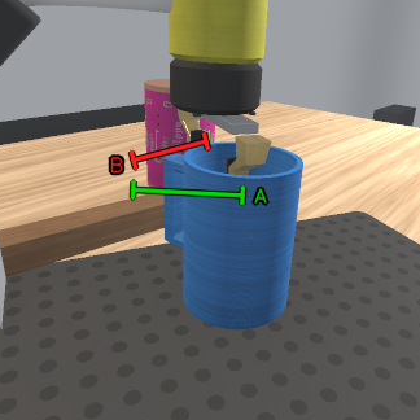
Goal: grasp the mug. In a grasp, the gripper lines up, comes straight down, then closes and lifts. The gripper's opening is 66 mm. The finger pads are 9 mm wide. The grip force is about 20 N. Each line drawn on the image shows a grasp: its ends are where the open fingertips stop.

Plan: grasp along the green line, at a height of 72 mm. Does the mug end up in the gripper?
Yes.
